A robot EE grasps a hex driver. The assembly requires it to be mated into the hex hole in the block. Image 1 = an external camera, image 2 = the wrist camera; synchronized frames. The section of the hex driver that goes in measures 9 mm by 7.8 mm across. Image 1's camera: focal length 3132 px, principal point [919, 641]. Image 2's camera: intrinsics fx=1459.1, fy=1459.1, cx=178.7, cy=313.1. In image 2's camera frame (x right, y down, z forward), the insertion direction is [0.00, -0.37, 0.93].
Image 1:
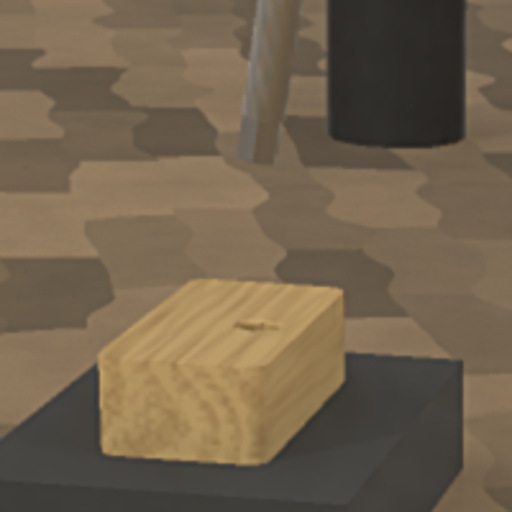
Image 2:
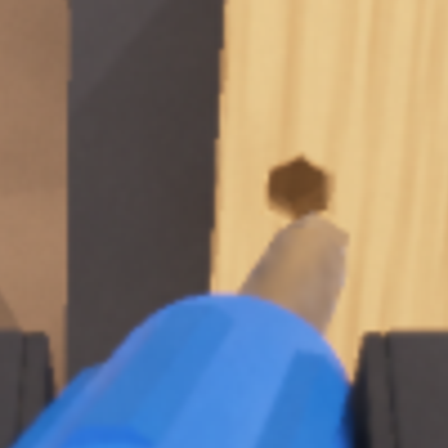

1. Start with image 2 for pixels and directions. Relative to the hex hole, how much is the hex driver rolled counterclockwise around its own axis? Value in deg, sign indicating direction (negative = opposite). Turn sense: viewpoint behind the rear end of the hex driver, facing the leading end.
+2
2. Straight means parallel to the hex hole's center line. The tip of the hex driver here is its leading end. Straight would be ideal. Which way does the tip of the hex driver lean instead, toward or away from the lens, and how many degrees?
Away from the lens, 10°
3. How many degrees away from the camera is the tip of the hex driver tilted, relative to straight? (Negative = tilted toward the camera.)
10°
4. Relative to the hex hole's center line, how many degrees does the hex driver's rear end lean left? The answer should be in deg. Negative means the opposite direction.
+8
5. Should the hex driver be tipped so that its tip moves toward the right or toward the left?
Its tip should move toward the left.
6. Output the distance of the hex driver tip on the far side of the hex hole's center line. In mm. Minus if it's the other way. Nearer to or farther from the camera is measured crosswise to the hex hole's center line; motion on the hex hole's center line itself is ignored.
-4.9
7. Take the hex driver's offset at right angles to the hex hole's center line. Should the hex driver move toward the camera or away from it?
away
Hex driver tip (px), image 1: [256, 159]
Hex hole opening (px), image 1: [258, 325]
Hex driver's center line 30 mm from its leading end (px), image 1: [277, 23]
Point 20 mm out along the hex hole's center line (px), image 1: [256, 233]
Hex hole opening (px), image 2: [298, 193]
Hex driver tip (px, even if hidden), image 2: [313, 250]
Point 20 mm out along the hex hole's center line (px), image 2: [310, 241]
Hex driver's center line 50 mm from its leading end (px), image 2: [248, 378]
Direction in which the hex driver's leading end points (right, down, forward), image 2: [0.19, -0.24, 0.95]
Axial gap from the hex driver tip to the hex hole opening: 36.7 mm
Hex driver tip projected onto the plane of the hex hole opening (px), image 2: [289, 159]
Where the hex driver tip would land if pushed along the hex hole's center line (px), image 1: [259, 330]
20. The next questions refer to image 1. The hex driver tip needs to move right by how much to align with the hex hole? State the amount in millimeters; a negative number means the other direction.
-0.2
